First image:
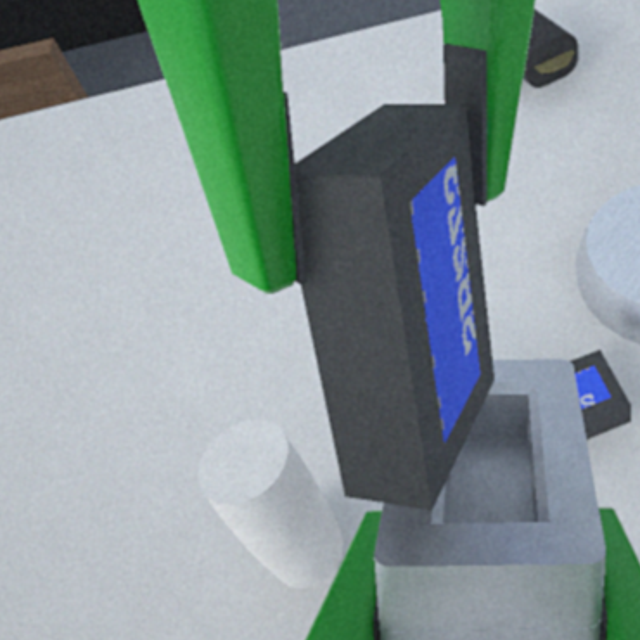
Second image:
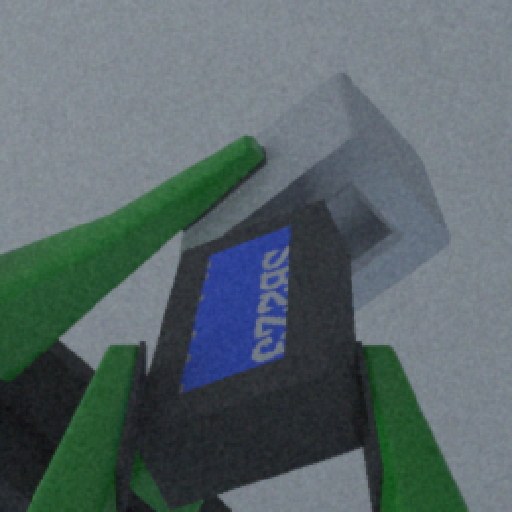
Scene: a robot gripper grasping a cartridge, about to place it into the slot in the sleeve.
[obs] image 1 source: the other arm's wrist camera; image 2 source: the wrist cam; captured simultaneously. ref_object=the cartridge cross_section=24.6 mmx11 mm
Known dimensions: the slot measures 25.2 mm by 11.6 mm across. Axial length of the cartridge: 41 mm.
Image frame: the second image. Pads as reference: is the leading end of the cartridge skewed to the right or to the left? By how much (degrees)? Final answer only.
right, 4°

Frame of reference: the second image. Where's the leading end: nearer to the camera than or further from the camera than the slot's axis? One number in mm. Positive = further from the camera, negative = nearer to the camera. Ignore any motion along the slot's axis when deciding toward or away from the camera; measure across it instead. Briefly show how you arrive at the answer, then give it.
The second image: leading end at (266, 253), slot at (313, 257)
The first image: leading end at (427, 433), slot at (490, 443)
Let g be the gap along the axis, d the offset away from the second image's camera, and s the offset to the right in the second image
s ≈ -7.7 mm
In the second image it looks -1.3 mm out along the axis: 0.57 g + 0.82 d + 0.04 s = -1.3
In the first image it looks 1.3 mm out along the axis: 0.77 g - 0.39 d + 0.51 s = 1.3
Solving: g = 4.6 mm, d = -4.4 mm
Answer: -4.4

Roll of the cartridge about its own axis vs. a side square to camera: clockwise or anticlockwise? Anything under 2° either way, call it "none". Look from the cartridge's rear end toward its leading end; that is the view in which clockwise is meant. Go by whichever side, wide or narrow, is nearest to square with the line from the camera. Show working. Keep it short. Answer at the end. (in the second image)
Across its leading end, its midline runs from (196, 279) to (337, 227)
Square to the camera, that would run from (189, 245) to (342, 262)
So it's rolled about 29° anticlockwise
Answer: anticlockwise

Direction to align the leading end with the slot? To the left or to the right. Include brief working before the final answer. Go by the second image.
Leading end at (266, 253), slot at (313, 257)
Gap along the axis ≈ 4.6 mm
Pushed straight in, it lands at (265, 237)
Its miss has a component of 46.1 px to the left
Scale that way ≈ 6.03 px/mm
Offset = 46.1 / 6.03 = 7.6 mm
Answer: right

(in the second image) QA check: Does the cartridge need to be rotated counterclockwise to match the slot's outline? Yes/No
Yes

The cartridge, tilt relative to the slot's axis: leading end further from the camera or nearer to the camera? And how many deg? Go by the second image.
further, 4°

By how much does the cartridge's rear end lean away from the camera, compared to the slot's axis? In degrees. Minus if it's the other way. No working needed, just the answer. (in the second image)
-4

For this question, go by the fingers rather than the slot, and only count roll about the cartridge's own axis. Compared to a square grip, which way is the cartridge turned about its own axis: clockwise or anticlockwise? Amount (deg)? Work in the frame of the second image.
anticlockwise, 24°

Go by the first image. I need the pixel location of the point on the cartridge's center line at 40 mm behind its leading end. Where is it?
(382, 139)

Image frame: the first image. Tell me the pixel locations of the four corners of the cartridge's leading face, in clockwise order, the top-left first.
(423, 373), (495, 380), (432, 512), (345, 498)

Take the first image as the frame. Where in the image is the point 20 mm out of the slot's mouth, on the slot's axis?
(490, 315)

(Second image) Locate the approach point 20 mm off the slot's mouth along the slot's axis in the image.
(321, 340)

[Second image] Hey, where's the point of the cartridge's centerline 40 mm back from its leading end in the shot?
(246, 439)

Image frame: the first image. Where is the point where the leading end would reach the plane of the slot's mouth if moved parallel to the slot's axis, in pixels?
(428, 462)

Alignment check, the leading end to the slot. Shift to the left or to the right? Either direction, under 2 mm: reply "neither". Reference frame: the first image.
right

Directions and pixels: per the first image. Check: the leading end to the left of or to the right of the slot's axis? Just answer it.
left
